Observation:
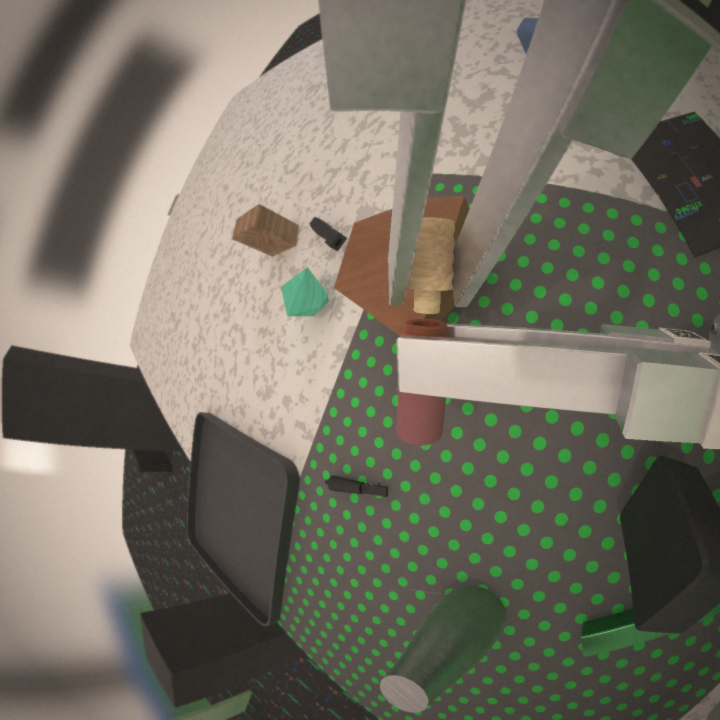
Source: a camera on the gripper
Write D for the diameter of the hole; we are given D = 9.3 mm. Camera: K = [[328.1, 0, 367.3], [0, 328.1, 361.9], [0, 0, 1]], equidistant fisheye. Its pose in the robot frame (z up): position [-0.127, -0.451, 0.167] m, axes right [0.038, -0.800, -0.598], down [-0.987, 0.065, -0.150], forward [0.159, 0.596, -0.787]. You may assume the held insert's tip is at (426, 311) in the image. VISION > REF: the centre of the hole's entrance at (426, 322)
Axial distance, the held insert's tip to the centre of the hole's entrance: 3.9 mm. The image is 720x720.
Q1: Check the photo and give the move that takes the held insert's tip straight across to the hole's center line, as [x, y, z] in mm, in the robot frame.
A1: [0.1, 0.1, -0.1]
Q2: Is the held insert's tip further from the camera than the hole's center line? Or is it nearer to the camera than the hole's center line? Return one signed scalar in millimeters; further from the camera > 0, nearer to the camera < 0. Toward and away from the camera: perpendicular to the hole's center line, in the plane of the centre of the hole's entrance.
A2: -0.1
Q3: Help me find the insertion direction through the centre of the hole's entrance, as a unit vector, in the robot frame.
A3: [-0.88, 0.26, -0.40]
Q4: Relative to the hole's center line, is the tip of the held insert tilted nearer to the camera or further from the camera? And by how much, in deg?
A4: 0°
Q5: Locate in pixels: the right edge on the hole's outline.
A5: (439, 323)
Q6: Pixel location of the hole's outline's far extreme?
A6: (426, 320)
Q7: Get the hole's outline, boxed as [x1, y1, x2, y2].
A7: [412, 320, 439, 326]
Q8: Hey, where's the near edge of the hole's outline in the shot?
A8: (426, 325)
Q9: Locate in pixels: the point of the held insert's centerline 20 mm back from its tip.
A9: (428, 251)
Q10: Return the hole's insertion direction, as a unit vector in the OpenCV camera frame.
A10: [0.00, 0.94, 0.33]
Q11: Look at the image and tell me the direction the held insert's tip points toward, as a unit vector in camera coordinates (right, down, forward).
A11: [0.00, 0.95, 0.33]
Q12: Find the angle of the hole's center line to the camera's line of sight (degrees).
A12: 78
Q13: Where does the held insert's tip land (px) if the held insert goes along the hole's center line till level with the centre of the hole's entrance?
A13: (426, 323)
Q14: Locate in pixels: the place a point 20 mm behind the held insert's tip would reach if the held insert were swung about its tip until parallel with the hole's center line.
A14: (428, 251)
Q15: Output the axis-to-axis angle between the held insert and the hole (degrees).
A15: 0
